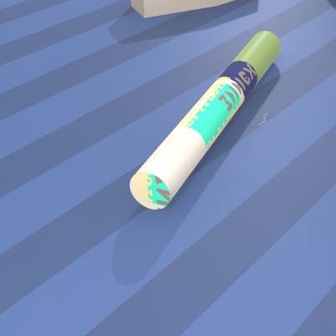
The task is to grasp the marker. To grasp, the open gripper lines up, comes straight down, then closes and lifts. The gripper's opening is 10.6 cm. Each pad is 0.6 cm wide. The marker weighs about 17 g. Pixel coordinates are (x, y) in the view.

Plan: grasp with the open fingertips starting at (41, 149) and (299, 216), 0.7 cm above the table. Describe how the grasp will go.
It's held firmly, and lifts cleanly.
